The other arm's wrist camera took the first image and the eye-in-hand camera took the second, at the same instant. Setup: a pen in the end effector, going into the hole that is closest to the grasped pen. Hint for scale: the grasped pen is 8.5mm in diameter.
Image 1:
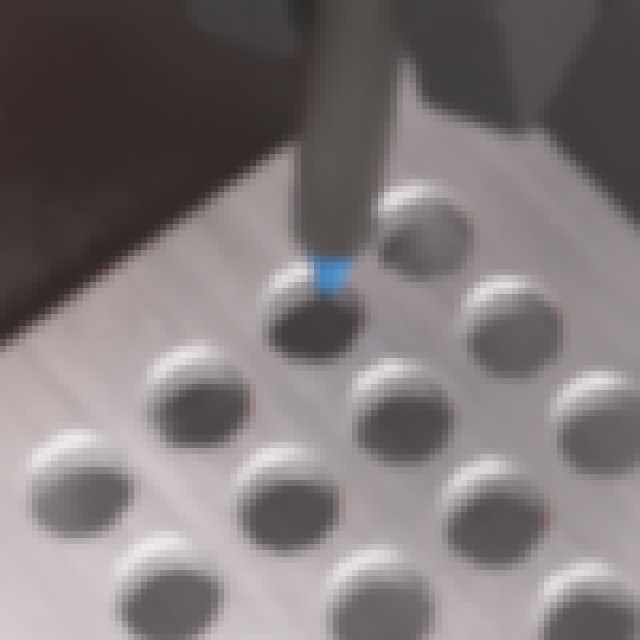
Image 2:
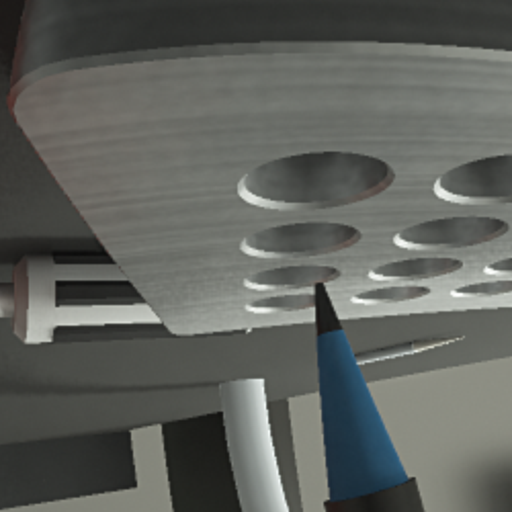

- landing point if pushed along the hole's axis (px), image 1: [327, 318]
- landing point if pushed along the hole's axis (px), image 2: [315, 237]
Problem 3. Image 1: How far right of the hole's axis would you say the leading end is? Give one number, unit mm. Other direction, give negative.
1.5
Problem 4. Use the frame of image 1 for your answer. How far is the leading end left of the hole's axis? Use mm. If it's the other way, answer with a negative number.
-1.5
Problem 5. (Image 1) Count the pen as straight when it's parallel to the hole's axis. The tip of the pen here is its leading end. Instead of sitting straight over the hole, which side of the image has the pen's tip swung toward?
Left
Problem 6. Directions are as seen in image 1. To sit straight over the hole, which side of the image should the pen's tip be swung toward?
Right
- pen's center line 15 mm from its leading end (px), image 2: [357, 447]
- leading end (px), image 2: [318, 283]
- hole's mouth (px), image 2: [300, 241]
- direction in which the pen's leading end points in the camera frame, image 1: [-0.15, 0.47, 0.87]
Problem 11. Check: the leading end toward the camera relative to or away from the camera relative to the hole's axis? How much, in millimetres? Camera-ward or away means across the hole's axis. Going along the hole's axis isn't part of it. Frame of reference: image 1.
toward, 0.6 mm
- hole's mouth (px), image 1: [313, 315]
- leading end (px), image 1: [325, 299]
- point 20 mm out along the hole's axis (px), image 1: [299, 222]
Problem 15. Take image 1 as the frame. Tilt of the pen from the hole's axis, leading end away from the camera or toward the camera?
away
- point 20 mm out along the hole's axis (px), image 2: [322, 461]
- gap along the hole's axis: 4.3 mm
